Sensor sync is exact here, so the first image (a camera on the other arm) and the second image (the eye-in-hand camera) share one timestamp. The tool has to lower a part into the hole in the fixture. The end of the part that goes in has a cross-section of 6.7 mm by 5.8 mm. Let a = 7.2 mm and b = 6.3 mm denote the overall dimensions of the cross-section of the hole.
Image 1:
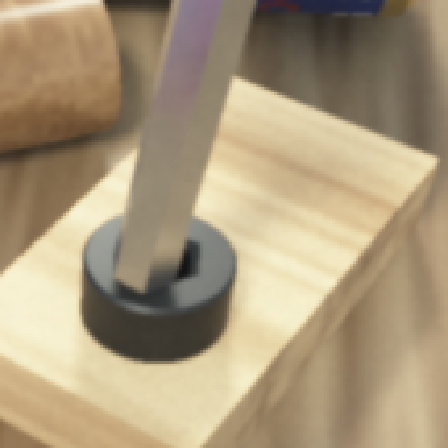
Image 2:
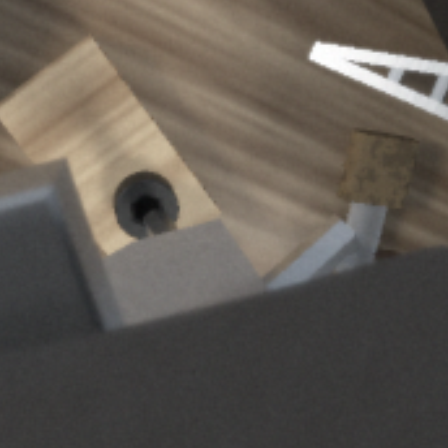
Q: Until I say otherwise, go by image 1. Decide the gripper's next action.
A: Tilt the part's back end 6.6° to the left, pivoting on its tip. Twist it 3.6° clockwise, as seen from its back end. Move the part 1.5 mm to the right and 2.9 mm away from the viewer. Then push it straight in.

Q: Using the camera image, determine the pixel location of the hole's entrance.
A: (159, 256)

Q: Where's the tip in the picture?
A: (142, 271)

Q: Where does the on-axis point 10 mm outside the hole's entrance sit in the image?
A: (168, 175)

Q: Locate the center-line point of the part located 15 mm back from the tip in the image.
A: (174, 149)

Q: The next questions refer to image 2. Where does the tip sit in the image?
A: (155, 221)

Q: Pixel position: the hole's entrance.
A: (147, 210)

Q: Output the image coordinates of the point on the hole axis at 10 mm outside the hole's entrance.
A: (151, 225)

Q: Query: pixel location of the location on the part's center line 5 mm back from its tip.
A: (159, 227)

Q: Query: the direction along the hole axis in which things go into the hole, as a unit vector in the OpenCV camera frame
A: [-0.14, -0.21, 0.97]

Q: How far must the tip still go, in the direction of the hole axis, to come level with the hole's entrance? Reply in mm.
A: 0.5 mm

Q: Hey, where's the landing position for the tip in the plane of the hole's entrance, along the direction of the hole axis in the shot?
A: (155, 221)

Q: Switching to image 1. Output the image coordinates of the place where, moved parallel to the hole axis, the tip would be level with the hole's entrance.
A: (142, 275)

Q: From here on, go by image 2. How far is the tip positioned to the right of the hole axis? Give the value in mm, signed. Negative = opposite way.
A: 1.1

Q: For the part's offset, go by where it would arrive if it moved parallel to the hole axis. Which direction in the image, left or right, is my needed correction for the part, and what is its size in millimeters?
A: Left, 1.1 mm
